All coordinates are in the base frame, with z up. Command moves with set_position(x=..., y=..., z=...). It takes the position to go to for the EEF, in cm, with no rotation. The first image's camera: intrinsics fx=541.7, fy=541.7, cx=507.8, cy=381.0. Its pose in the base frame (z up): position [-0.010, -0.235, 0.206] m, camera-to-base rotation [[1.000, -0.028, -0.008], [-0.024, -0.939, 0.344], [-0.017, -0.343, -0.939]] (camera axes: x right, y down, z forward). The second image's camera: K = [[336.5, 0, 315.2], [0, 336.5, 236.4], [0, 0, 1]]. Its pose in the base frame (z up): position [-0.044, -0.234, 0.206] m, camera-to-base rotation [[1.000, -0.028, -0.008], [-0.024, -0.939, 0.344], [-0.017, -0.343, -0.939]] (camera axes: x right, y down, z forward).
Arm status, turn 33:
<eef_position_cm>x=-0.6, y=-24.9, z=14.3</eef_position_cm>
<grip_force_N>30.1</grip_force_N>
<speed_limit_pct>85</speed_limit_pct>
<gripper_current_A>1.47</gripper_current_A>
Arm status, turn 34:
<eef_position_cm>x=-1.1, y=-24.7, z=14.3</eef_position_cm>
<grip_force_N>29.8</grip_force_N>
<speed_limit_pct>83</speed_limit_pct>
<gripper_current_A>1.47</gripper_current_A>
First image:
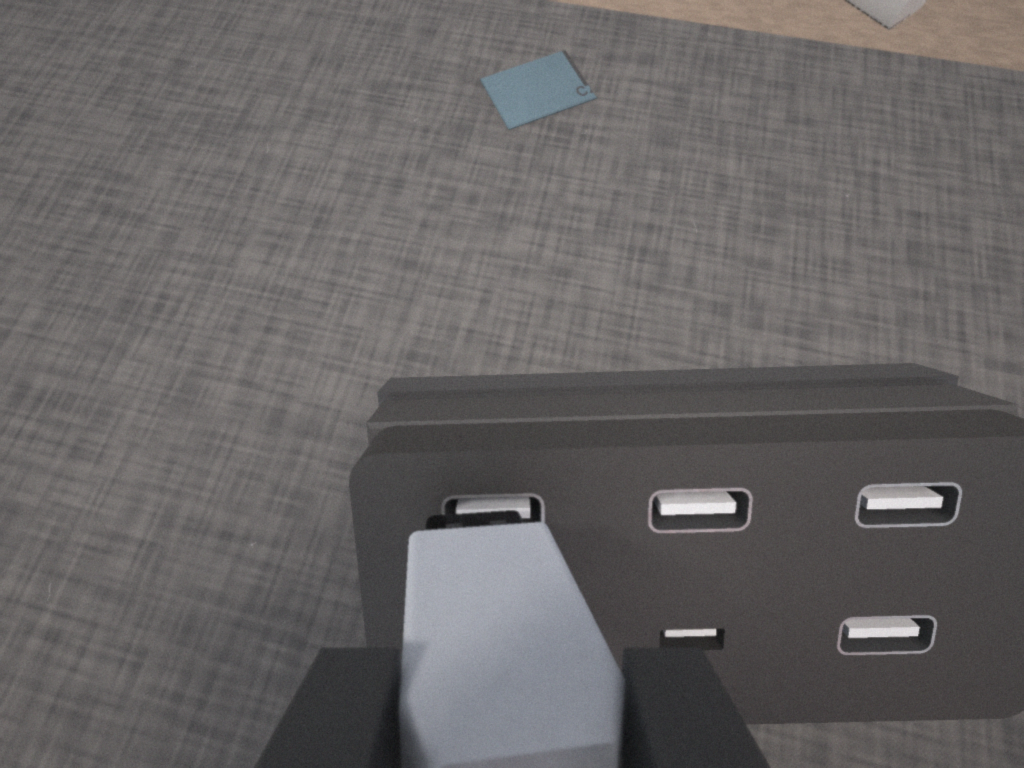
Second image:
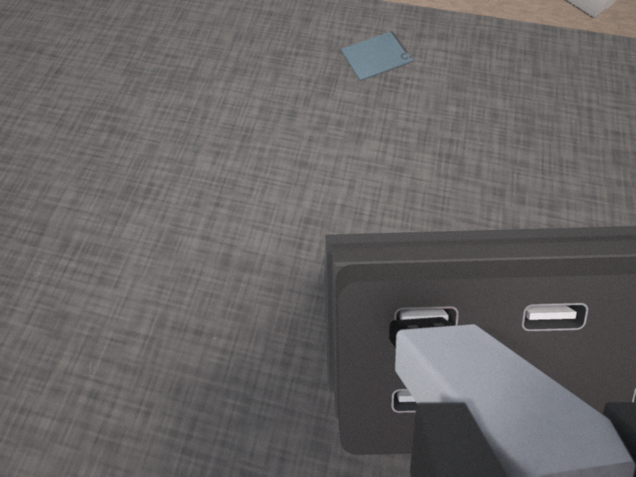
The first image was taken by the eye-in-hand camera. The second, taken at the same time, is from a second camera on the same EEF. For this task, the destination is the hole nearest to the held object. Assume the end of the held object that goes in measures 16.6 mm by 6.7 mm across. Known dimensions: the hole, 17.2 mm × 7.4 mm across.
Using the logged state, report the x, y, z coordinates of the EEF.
x=-1.1, y=-24.7, z=14.3
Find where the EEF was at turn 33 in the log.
x=-0.6, y=-24.9, z=14.3
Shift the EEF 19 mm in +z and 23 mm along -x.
set_position(x=-3.4, y=-24.7, z=16.2)
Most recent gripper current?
1.47 A
